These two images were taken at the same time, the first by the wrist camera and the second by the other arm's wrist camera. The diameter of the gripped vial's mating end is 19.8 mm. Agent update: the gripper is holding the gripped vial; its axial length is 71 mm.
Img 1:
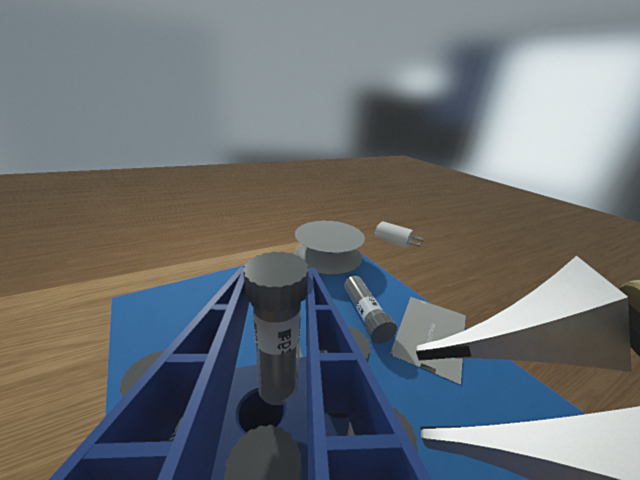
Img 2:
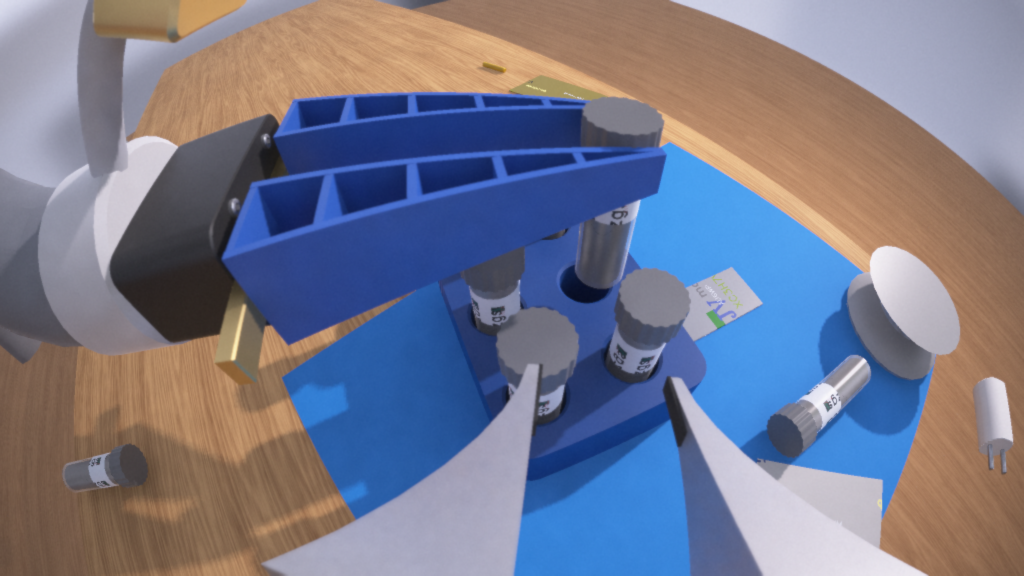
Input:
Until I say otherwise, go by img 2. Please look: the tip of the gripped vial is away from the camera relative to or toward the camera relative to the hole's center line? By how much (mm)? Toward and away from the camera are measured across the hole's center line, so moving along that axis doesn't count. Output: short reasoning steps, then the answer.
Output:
Img 2: bottom at [598, 271], hole at [585, 280]
Img 1: bottom at [278, 386], hole at [261, 410]
Let g be the gap along the axis, d the offset away from img 2's camera, and s the offset to the right in img 2
s ≈ 5.2 mm
In img 2 it looks 4.7 mm out along the axis: 0.64 g + 0.77 d - 0.02 s = 4.7
In img 1 it looks 9.2 mm across the axis (right is positive): -0.81 d + 0.59 s = 9.2
Solving: g = 16.6 mm, d = -7.6 mm
Answer: 7.6 mm toward
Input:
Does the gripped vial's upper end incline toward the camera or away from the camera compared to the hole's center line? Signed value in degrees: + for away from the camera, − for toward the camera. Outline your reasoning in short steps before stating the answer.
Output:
Bottom at [598, 271]
50 mm back along its center line: [615, 171]
If it were straight, that would be at [615, 171]
The difference has a component of 0.0 px away from the camera
At about 1.72 px/mm, that's 0.0 / 1.72 = 0.0 mm
Its upper end leans asin(0.0 / 50) = 0° that way
Answer: 0
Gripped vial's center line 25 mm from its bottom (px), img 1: [278, 352]
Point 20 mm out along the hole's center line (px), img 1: [259, 385]
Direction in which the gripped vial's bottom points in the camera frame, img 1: [-0.06, 0.89, 0.46]
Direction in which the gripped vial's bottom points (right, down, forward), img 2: [0.04, 0.62, 0.78]
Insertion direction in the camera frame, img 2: [0.04, 0.62, 0.78]
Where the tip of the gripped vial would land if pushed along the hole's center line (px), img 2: [594, 295]
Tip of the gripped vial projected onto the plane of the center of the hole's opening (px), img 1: [278, 406]
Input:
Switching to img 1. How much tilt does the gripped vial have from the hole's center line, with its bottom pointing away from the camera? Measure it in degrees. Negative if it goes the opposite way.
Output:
0
